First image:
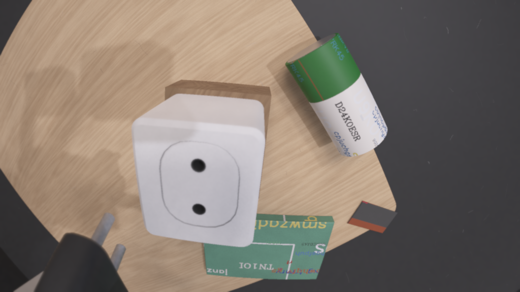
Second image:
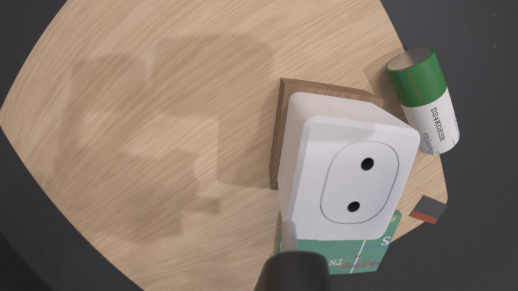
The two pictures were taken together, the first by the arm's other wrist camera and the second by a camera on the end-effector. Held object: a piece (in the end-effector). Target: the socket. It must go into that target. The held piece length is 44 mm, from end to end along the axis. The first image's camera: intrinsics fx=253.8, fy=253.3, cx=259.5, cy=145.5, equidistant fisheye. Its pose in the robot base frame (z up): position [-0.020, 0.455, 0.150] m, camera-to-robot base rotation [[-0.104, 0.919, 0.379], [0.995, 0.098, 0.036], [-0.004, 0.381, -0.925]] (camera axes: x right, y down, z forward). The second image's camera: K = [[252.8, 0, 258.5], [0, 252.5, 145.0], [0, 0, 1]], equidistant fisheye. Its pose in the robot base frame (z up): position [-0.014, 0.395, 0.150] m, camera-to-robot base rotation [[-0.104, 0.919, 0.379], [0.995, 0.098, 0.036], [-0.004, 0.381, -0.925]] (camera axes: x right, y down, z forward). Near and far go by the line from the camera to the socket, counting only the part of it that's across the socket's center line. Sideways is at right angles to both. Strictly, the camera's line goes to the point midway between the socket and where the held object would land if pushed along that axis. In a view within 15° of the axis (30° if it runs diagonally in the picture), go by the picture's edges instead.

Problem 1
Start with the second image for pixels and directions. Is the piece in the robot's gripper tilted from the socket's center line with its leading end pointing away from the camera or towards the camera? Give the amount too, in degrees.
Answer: 9.5° towards

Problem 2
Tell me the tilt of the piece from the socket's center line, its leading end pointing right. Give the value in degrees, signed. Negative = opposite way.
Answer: 4.6

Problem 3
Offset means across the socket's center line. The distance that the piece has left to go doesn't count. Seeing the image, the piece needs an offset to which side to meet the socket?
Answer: The right

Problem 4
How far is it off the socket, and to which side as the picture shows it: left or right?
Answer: 33.1 mm to the left

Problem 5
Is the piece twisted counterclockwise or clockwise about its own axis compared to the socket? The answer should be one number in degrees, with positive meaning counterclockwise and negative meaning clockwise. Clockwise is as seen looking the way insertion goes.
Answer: -3.8

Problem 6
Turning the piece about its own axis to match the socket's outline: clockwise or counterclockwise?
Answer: Counterclockwise
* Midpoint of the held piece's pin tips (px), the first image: [116, 232]
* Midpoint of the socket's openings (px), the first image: [198, 188]
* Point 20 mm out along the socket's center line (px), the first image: [184, 223]
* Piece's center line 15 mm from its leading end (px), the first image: [101, 264]
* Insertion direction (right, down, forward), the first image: [0.00, -0.38, 0.92]
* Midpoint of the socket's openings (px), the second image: [360, 186]
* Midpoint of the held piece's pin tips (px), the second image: [281, 241]
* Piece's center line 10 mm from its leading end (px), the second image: [282, 266]
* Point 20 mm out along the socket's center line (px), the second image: [380, 218]
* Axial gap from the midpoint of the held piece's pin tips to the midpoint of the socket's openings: 15.3 mm
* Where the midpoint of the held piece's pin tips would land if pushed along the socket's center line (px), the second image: [278, 213]
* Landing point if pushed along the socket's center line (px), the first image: [131, 208]

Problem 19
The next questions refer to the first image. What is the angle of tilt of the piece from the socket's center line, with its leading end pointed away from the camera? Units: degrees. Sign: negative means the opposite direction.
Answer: -9.0
